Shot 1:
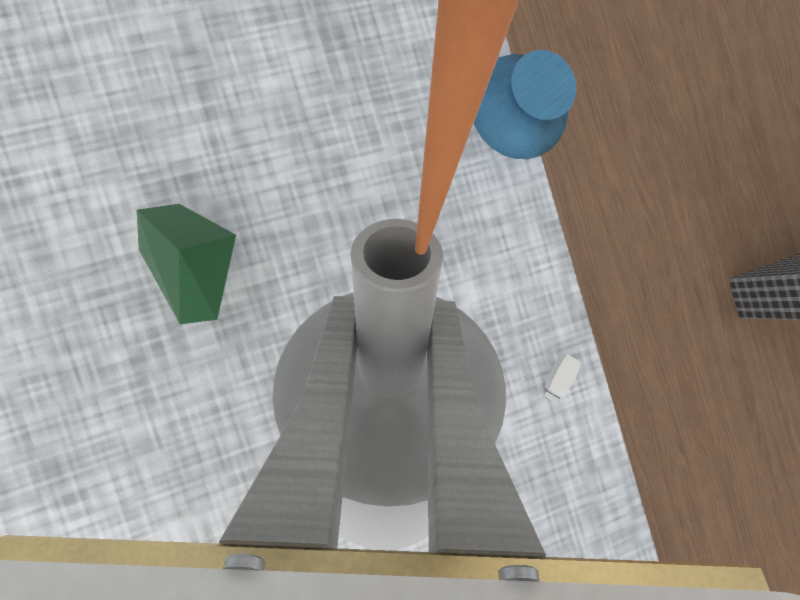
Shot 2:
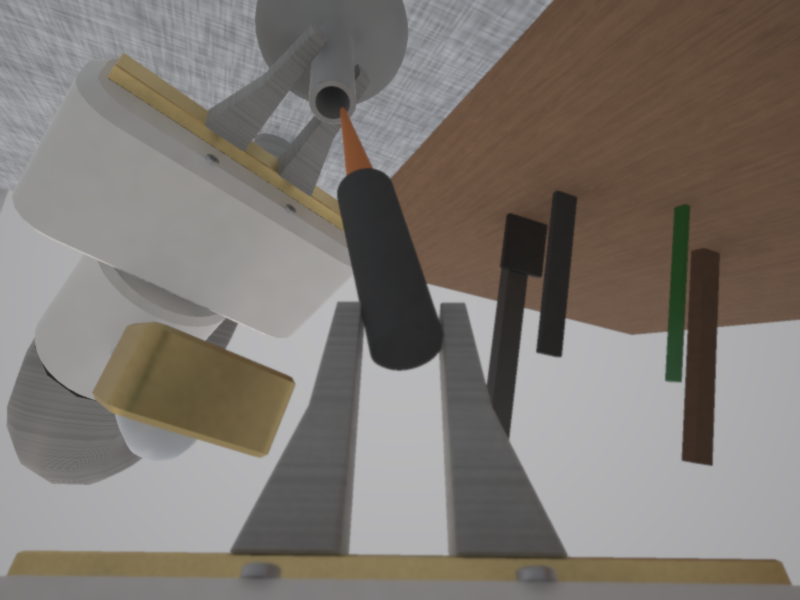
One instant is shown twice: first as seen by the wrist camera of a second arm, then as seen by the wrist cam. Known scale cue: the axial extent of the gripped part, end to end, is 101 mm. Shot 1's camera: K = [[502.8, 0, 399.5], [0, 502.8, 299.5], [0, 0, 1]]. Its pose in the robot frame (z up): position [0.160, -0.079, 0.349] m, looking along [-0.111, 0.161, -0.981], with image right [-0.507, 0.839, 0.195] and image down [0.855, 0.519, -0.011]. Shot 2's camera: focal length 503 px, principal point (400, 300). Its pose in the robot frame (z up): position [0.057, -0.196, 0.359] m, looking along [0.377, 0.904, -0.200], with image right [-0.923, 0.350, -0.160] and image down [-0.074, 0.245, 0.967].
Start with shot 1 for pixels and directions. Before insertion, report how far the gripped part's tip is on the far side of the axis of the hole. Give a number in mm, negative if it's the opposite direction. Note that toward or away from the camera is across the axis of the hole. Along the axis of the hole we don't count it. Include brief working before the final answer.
Shot 1: leading end at (420, 250), hole at (397, 252)
Shot 2: leading end at (342, 110), hole at (332, 102)
Let g be the gap along the axis, d the offset away from shot 1's camera, and s the offset to the right in shot 1
s ≈ 3.9 mm
In shot 1 it looks 0.5 mm out along the axis: 0.61 g + 0.79 d - 0.03 s = 0.5
In shot 2 it looks 2.0 mm out along the axis: 0.46 g - 0.67 d + 0.59 s = 2.0
Solving: g = 0.2 mm, d = 0.6 mm
Final answer: 0.6
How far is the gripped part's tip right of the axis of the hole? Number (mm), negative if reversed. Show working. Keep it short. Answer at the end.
Leading end at (420, 250), hole at (397, 252)
Gap along the axis ≈ 0.3 mm
Pushed straight in, it lands at (420, 251)
Its miss has a component of 23.1 px right
Scale that way ≈ 5.93 px/mm
Offset = 23.1 / 5.93 = 3.9 mm
Final answer: 3.9
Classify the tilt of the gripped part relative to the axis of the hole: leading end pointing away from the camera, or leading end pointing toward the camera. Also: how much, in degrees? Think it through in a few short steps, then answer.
If it were straight, the gripped part would be seen about 38° from end-on
It's seen about 44° from end-on
Its rear end leans 44 - 38 = 6° away from the camera, so its leading end points toward the camera
Final answer: 6° toward
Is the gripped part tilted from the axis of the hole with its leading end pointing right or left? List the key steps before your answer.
Leading end at (420, 250)
30 mm back along its center line: (458, 82)
If it were straight, that would be at (438, 93)
The difference has a component of 20.3 px right
At about 8.35 px/mm, that's 20.3 / 8.35 = 2.4 mm
Its rear end leans asin(2.4 / 30) = 5° that way, so its leading end points left
Final answer: left
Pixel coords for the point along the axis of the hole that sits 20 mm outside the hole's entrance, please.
(401, 160)
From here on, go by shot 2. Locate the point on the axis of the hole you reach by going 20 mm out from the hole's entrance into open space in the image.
(332, 135)
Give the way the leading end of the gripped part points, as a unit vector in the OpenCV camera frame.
[-0.21, -0.73, 0.65]
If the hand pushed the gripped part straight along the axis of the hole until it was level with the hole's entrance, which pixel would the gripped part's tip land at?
(342, 109)
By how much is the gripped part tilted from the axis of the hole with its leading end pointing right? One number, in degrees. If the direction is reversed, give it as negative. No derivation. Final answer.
-7
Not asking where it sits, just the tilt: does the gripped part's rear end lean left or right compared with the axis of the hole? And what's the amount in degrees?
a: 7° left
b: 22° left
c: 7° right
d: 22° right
c
